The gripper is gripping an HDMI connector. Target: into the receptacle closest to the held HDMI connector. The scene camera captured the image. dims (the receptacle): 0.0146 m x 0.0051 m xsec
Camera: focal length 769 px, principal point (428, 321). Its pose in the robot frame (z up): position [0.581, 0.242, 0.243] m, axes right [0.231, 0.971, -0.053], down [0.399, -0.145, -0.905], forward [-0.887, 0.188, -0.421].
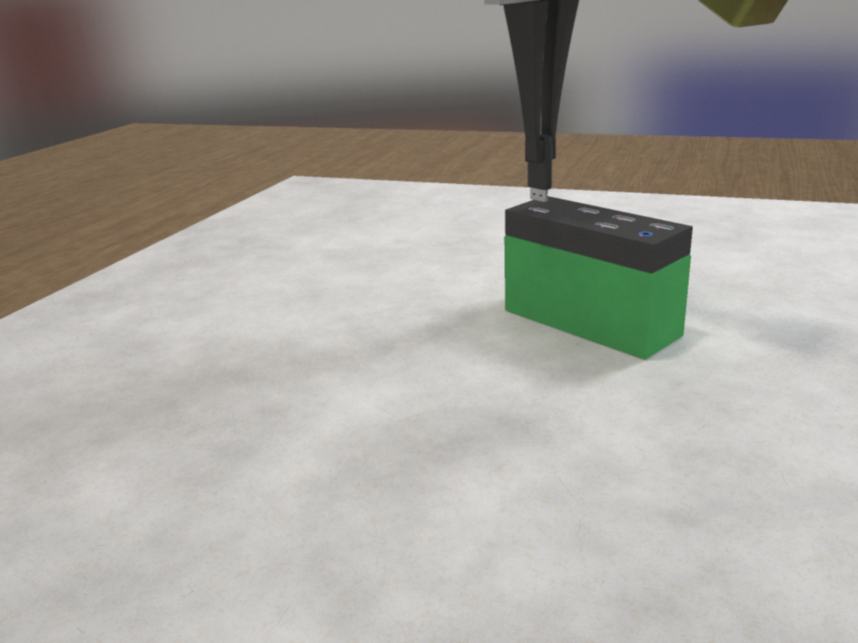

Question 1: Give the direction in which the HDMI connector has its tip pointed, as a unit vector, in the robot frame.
[0.00, 0.00, -1.00]
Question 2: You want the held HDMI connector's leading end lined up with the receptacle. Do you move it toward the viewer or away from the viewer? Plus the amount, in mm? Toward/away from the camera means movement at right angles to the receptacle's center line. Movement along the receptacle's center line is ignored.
Can't tell exactly from this view: somewhere between 3.0 mm toward and 7.0 mm away. A closer look or another angle would help.
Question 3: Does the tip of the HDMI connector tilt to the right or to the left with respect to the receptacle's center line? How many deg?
0°
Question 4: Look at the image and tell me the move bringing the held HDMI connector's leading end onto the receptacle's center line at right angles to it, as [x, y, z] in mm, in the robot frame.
[0.1, 0.1, 0.0]
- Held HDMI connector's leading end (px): (539, 199)
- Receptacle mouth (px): (539, 209)
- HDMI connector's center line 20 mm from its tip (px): (539, 172)
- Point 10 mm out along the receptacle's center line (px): (539, 196)
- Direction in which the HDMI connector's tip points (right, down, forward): [0.05, 0.91, 0.42]
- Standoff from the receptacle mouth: 7.3 mm
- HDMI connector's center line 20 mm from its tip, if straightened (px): (539, 172)
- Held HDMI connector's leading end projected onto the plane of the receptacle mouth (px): (539, 209)
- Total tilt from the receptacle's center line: 0°
